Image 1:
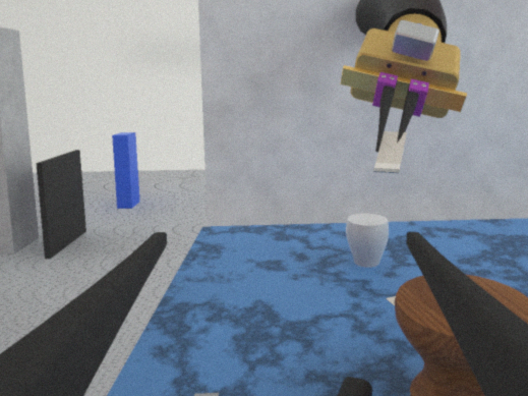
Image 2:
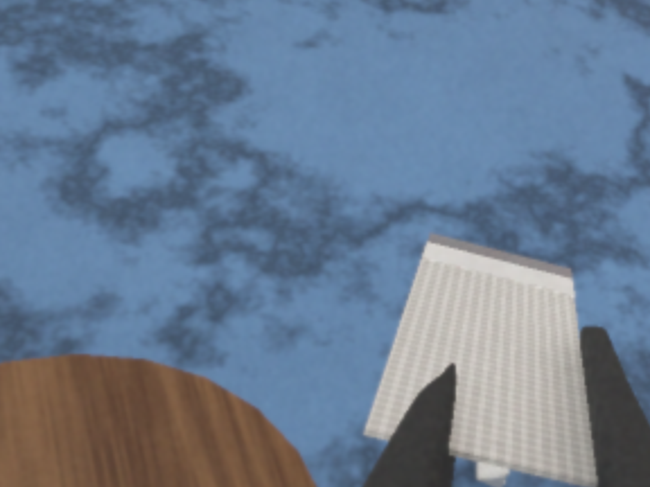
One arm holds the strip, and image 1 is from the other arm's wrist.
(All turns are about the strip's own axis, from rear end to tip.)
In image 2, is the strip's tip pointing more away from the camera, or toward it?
Away
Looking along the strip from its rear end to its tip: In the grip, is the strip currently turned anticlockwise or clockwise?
Clockwise
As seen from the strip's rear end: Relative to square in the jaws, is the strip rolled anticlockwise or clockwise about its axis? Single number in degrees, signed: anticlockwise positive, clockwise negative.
-14.9
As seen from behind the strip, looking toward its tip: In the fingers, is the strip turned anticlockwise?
No
